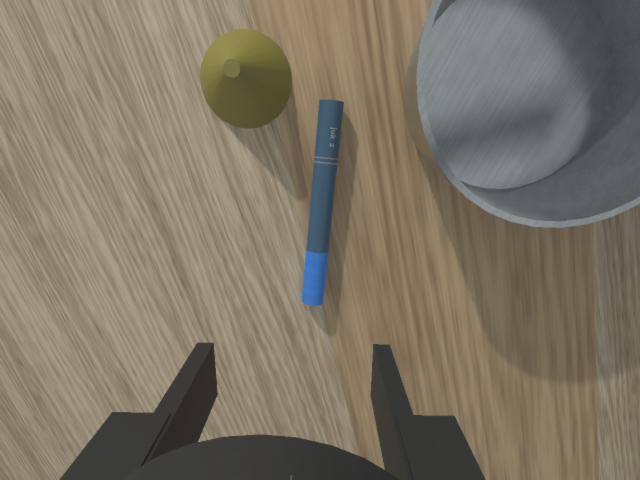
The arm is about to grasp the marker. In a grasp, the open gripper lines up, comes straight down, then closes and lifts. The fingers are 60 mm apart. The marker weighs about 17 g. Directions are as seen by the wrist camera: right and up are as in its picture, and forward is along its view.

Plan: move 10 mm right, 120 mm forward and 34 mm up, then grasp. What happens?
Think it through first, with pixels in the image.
Open fingertips: [277, 261] and [360, 262]
Their height above the table: 7 mm
Way in: clear.
The fingers overlap it by 9 mm from their tips.
Width at the pads: 16 mm
Once gripped, the pads press on it head-on.
Weight: about 17 g
Center of mass: [321, 209], 36 mm horizontally from the middle of where it's gripped
The pads can hold that.
Answer: It's held firmly, and lifts cleanly.

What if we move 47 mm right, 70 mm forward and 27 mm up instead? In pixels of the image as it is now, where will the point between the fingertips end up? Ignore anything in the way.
[382, 279]

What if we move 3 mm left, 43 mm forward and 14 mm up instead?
[294, 310]
